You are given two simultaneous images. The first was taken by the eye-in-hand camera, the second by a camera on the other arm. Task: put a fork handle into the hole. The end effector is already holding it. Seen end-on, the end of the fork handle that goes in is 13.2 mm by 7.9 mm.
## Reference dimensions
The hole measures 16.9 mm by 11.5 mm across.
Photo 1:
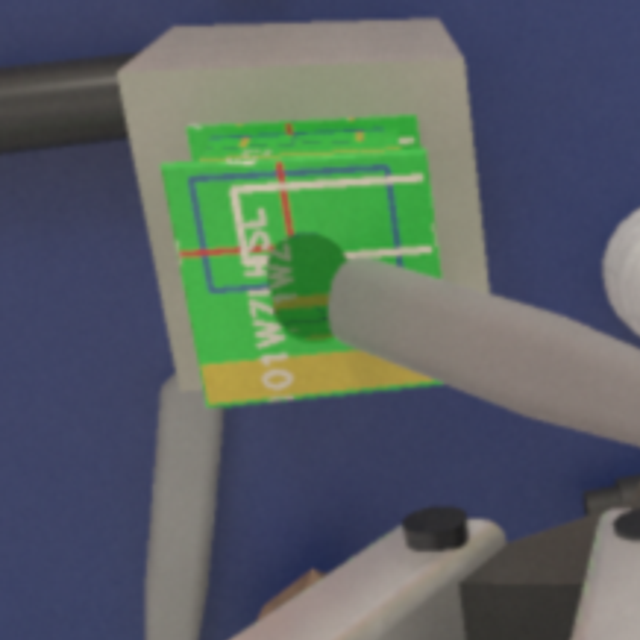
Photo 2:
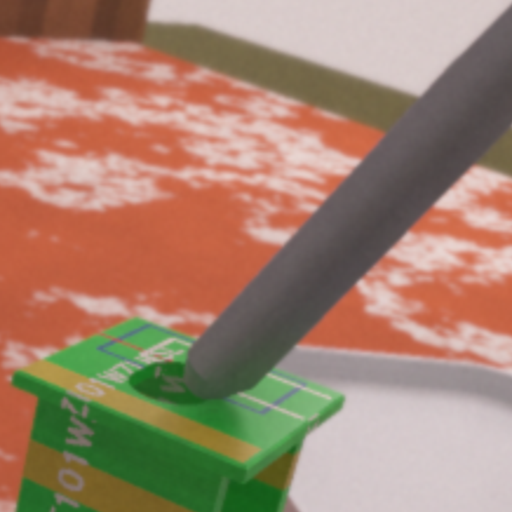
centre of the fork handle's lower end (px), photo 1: (345, 297)
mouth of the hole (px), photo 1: (311, 289)
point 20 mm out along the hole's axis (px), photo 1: (307, 326)
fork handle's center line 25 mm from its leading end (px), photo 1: (431, 327)
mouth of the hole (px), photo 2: (176, 382)
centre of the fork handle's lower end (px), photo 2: (204, 386)
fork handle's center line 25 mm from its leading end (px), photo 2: (325, 259)
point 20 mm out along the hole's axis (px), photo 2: (209, 249)
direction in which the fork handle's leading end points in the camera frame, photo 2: [-0.51, 0.64, 0.57]
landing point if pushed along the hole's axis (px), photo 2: (201, 396)
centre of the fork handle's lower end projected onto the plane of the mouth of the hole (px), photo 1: (345, 294)
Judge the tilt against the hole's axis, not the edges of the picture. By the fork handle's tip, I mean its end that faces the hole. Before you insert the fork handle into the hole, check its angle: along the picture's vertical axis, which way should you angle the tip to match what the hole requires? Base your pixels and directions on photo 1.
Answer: Up
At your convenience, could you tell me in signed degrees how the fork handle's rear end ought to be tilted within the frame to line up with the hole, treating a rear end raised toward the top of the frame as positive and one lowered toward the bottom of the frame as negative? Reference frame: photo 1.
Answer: -2°
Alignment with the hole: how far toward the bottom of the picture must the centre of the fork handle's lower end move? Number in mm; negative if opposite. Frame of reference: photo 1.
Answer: -1
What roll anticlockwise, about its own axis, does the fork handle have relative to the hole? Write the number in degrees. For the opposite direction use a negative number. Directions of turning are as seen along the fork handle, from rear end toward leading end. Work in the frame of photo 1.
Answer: -18
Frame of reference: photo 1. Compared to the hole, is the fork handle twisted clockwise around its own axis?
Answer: yes
